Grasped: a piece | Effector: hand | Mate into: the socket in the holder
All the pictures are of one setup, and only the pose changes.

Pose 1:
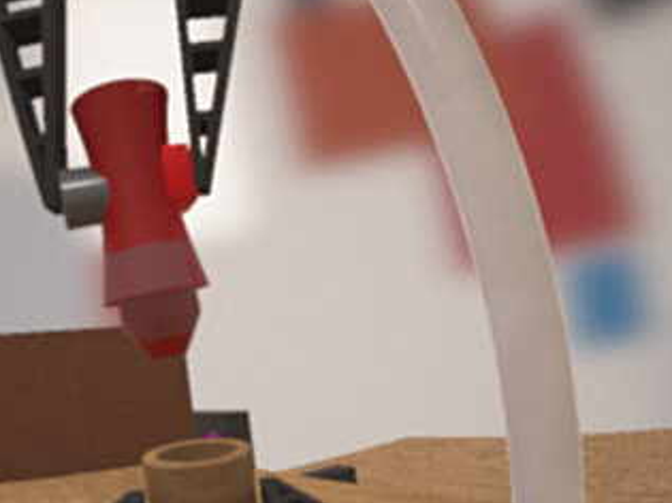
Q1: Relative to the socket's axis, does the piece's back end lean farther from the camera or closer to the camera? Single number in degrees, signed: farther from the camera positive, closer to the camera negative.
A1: 1
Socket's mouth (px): (196, 451)

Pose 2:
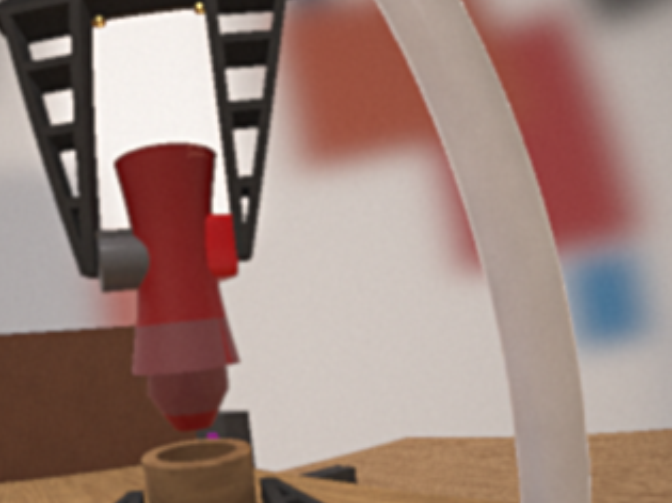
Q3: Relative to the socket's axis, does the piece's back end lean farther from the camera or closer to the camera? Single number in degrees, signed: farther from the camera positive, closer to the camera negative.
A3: 0
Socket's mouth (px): (196, 451)

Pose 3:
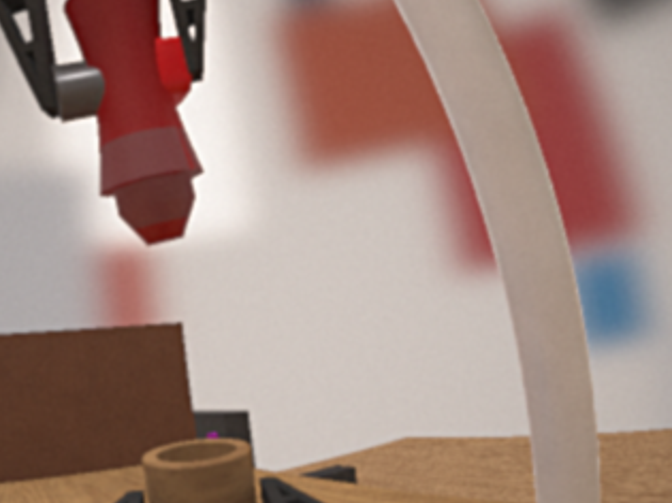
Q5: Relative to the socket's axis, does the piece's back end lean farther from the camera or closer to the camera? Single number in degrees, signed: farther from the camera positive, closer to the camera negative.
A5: -8
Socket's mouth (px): (196, 451)

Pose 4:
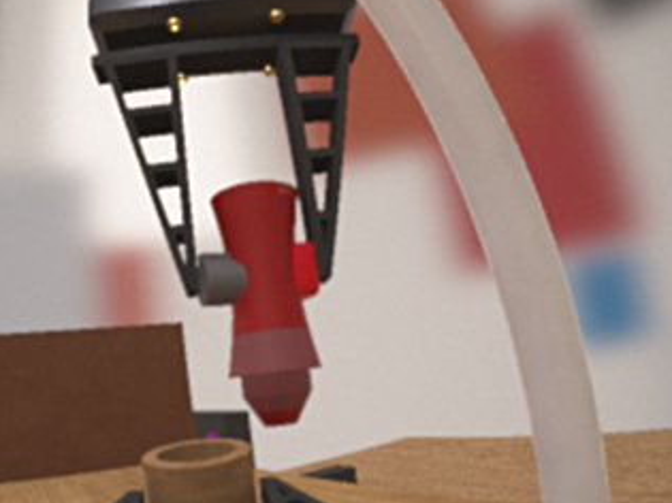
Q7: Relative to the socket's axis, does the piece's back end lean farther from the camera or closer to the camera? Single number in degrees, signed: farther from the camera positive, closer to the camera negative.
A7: 7
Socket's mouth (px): (196, 451)

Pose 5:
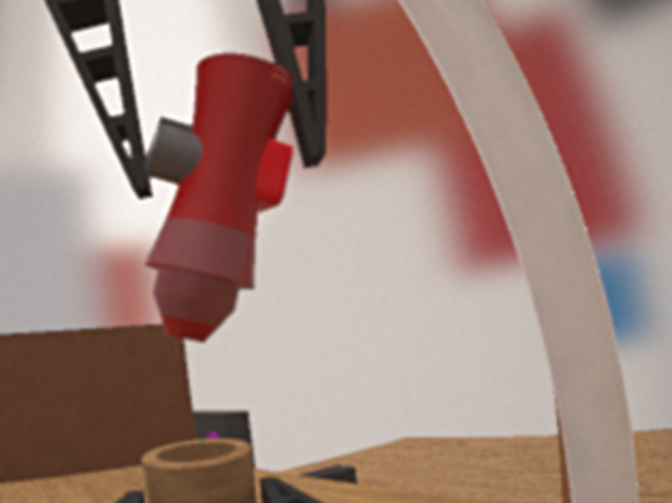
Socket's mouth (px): (196, 451)

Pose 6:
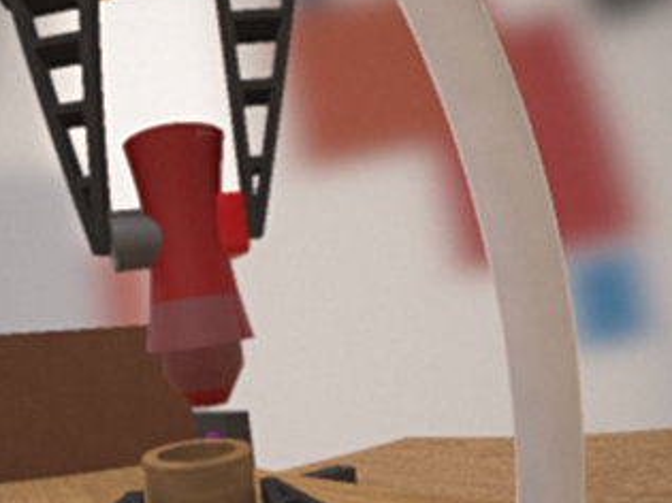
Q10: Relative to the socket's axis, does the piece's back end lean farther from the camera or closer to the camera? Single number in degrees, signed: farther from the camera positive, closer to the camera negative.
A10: 0
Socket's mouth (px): (196, 451)

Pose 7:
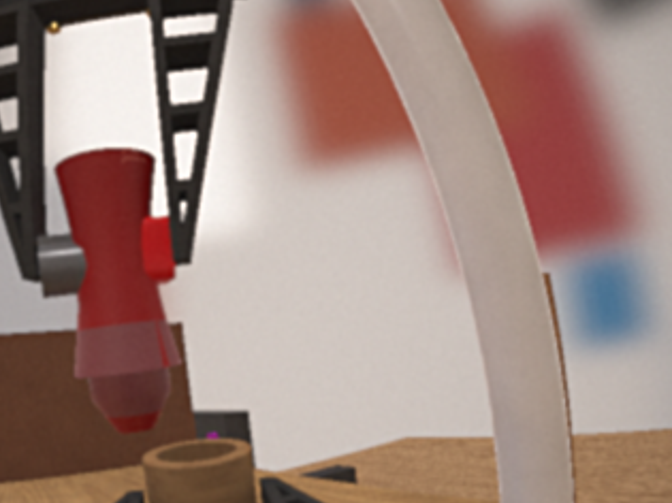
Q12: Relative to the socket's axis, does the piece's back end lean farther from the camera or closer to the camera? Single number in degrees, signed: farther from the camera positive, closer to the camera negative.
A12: 1
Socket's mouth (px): (196, 451)
